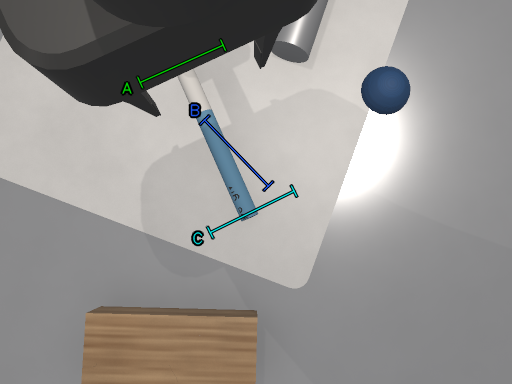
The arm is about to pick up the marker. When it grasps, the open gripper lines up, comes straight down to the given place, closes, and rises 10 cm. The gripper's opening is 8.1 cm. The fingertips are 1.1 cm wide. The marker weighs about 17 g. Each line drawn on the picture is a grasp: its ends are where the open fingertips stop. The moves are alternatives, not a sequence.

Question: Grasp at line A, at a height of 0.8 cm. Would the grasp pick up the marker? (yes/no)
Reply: no

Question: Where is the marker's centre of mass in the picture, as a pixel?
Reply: (217, 144)

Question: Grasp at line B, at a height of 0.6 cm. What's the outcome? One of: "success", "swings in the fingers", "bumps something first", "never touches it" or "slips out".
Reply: bumps something first
